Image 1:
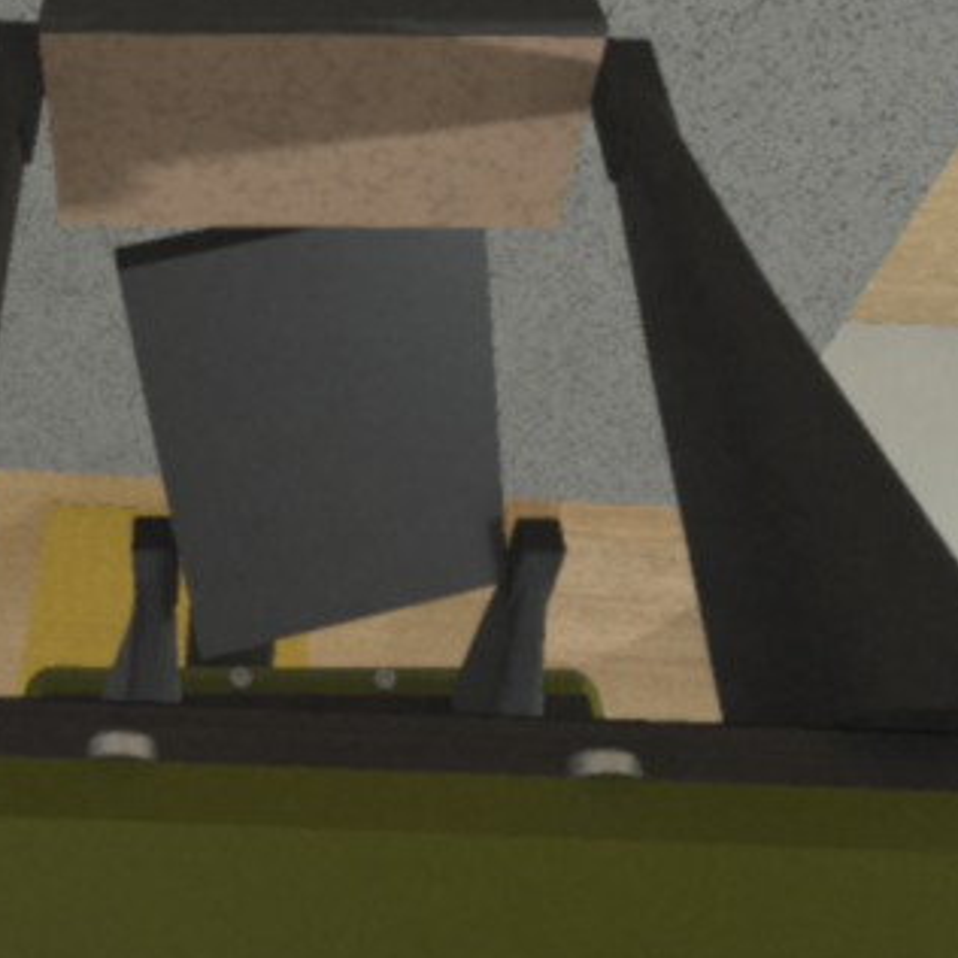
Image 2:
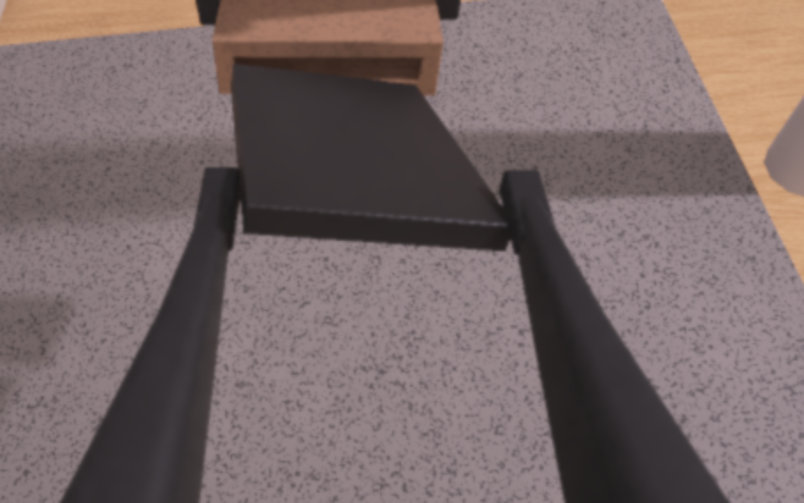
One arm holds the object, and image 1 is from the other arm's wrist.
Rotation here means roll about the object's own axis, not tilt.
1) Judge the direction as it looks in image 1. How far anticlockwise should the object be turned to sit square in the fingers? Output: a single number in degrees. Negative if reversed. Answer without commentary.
-10
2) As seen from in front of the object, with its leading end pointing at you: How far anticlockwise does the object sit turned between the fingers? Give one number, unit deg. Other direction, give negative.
+10
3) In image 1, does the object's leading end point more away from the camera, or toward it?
Toward
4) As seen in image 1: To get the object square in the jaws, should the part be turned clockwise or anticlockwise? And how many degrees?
Clockwise, 10°
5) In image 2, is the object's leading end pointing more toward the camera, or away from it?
Away
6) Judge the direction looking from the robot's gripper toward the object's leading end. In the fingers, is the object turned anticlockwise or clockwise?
Clockwise
